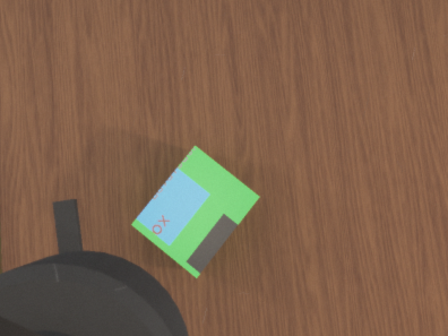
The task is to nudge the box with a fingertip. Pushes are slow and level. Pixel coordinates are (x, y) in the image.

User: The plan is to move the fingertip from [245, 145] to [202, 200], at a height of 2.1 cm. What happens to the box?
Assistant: It slides along with almost no turn.
